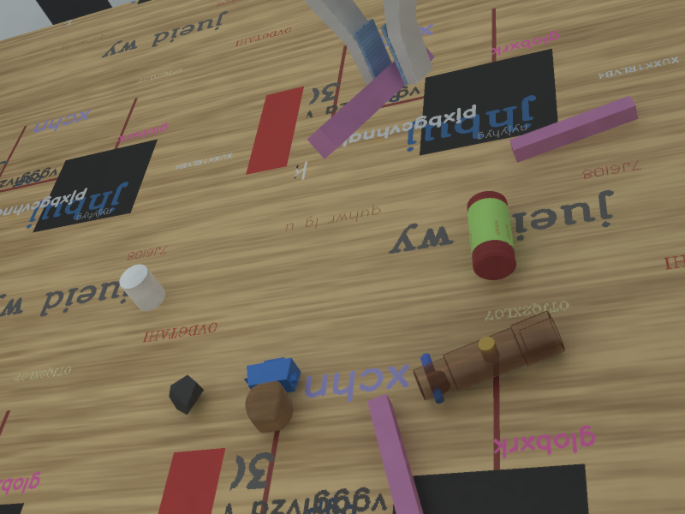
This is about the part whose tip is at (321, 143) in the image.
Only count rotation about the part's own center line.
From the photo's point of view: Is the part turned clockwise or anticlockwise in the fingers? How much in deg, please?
anticlockwise, 24°
